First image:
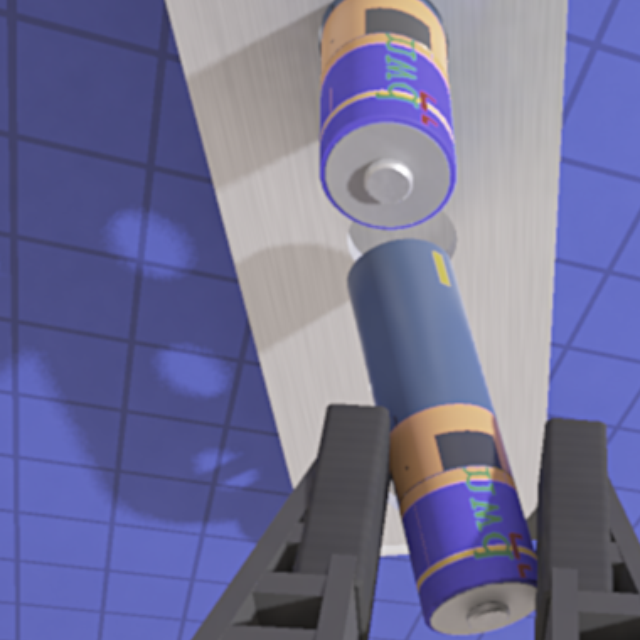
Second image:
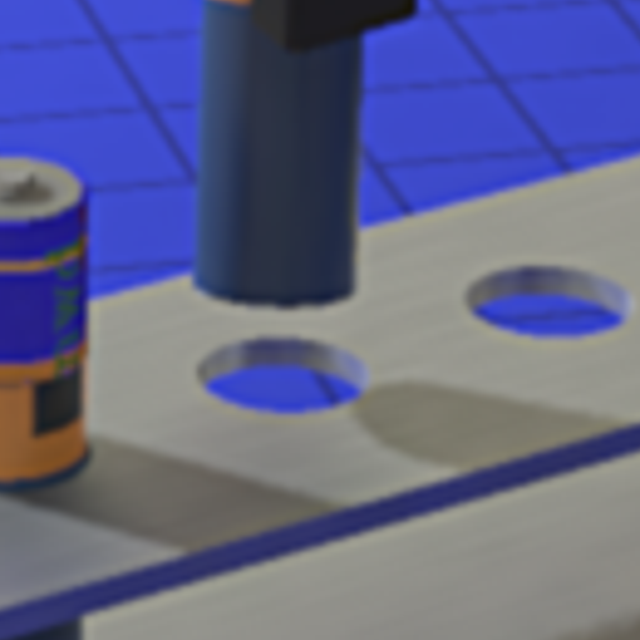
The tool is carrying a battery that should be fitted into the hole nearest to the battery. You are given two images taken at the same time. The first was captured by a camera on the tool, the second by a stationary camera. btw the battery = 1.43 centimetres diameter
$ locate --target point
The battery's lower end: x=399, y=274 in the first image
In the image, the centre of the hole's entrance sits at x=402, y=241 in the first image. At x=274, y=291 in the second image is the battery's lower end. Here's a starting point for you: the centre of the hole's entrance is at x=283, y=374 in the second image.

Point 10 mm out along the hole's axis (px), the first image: x=404, y=291
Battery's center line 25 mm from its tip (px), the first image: x=439, y=428
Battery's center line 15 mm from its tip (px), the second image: x=279, y=122
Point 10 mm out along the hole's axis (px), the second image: x=285, y=270
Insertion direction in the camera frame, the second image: [0.00, 0.95, 0.30]
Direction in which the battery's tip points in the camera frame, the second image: [-0.02, 0.99, 0.10]
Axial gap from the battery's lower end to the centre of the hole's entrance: 8.5 mm
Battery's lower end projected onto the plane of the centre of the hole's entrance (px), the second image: x=272, y=380
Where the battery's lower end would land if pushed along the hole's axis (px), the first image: x=397, y=232
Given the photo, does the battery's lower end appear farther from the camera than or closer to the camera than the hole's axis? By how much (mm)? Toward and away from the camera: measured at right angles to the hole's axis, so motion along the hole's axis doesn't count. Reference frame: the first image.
1.5 mm closer
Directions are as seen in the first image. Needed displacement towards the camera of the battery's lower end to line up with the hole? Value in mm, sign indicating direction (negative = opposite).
-1.5
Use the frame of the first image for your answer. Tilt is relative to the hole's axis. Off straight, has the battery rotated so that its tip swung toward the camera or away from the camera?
Toward the camera
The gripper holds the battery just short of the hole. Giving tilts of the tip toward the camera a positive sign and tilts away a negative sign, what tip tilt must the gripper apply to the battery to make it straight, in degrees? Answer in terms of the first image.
-7°
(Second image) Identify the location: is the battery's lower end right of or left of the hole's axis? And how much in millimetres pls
0.9 mm left
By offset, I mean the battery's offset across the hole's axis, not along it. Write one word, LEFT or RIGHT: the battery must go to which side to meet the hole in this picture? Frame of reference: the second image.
RIGHT
